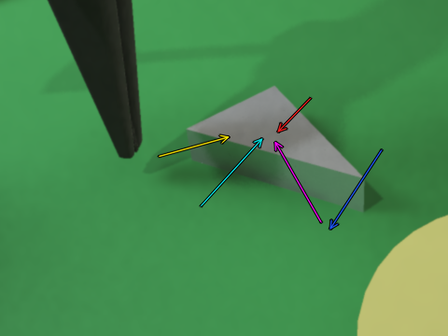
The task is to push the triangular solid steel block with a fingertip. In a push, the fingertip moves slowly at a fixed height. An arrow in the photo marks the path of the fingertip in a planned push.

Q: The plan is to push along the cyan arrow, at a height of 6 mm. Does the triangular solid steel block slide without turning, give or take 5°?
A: No.
